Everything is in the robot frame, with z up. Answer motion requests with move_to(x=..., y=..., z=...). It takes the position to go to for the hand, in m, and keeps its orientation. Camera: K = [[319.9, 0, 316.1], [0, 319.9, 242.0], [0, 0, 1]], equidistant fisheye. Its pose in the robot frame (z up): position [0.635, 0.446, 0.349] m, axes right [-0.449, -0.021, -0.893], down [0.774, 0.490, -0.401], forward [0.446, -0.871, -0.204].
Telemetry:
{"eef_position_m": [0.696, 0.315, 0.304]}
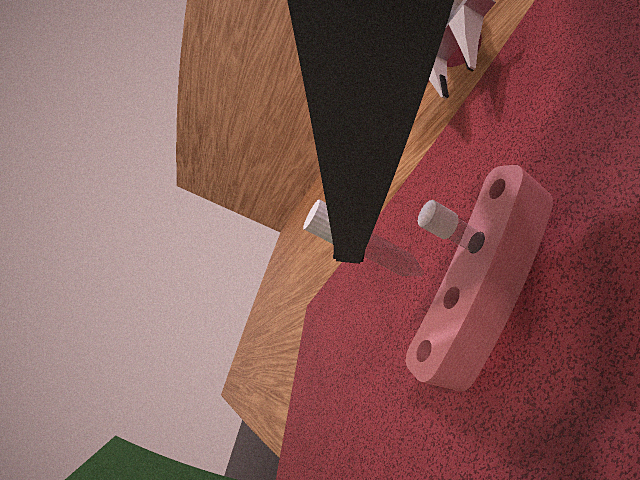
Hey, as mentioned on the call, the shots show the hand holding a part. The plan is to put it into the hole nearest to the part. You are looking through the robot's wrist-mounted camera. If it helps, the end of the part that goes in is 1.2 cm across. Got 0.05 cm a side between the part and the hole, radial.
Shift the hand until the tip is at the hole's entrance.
move_to(x=0.700, y=0.318, z=0.281)
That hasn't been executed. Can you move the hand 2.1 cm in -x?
move_to(x=0.675, y=0.315, z=0.304)
